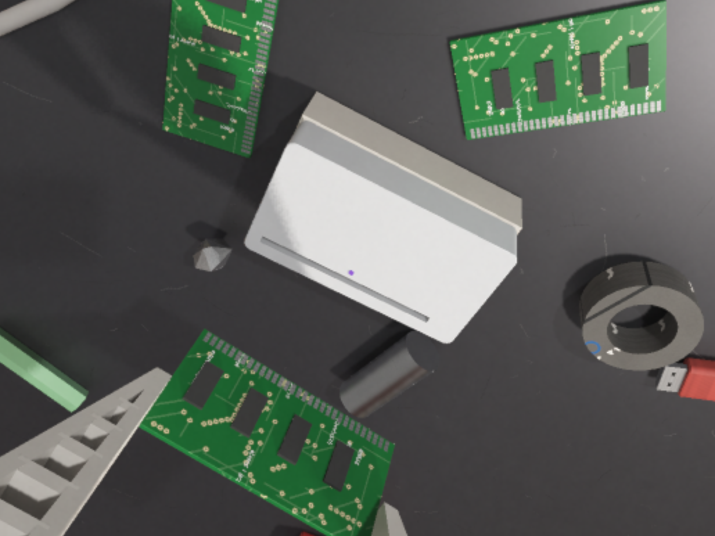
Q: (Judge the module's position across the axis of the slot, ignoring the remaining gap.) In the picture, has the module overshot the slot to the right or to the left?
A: It has overshot to the left.

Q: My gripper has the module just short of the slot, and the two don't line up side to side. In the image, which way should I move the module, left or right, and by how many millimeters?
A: Right, 3 mm

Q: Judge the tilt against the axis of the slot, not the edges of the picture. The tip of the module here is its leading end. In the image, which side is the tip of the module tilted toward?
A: Right

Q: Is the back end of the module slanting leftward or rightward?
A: It slants leftward.

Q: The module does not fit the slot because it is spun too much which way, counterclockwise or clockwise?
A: clockwise

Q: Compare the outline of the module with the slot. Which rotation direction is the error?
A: Clockwise
